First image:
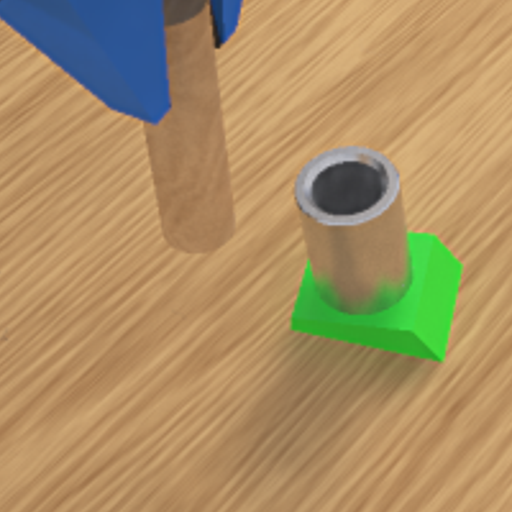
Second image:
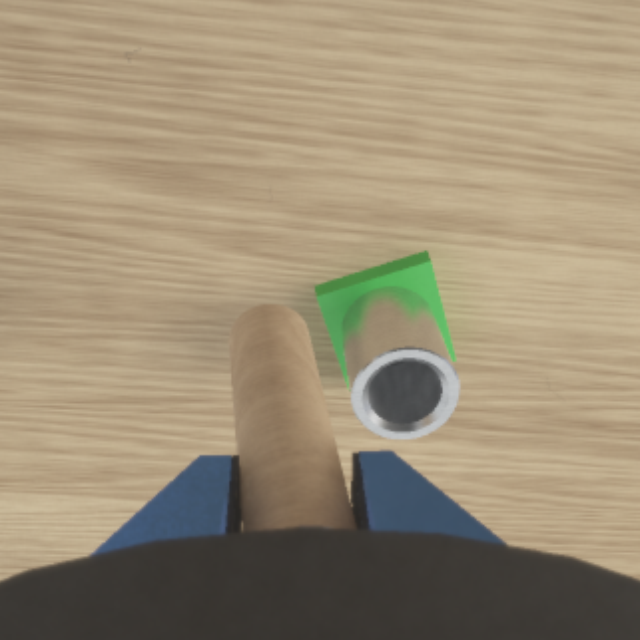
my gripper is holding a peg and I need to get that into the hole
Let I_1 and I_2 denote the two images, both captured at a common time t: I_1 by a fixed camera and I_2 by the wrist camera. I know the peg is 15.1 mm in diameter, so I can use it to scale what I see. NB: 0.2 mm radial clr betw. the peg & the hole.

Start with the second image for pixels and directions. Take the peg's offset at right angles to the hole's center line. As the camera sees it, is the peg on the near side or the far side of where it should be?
the near side
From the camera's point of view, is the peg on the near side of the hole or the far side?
The near side.
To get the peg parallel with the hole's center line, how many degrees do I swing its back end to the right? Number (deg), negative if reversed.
-5
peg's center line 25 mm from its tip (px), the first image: [185, 136]
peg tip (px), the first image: [199, 226]
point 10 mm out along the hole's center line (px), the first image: [339, 151]
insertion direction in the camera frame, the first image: [0.19, 0.68, 0.71]
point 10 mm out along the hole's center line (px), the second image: [412, 422]
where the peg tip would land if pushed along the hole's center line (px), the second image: [269, 322]
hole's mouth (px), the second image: [405, 396]
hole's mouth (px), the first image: [346, 183]
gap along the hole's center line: 7.6 mm
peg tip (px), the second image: [268, 339]
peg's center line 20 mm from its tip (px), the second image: [278, 400]
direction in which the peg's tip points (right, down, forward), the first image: [0.09, 0.72, 0.69]
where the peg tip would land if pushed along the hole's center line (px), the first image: [206, 250]
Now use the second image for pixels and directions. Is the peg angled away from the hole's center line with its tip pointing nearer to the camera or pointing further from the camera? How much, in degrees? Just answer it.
4 degrees nearer
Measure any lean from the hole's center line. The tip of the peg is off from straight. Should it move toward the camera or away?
away
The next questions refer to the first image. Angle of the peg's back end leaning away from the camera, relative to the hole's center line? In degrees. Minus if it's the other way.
1
